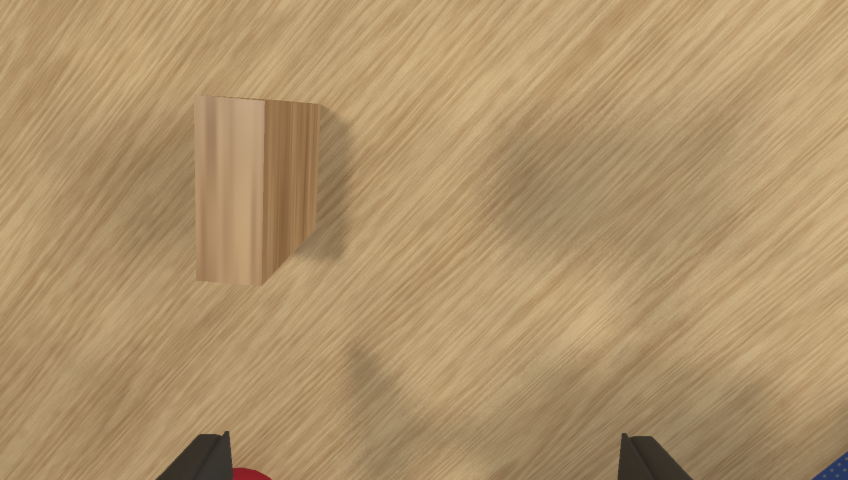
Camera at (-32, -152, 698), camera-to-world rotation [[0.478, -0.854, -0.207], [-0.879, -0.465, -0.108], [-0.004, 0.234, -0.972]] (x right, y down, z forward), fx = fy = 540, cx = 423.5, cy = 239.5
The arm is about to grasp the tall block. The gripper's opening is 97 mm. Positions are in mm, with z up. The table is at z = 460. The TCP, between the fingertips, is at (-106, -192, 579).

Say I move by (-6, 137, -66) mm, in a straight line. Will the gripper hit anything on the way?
Yes.

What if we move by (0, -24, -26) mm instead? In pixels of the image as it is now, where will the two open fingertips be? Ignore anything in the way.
(334, 435) and (656, 436)
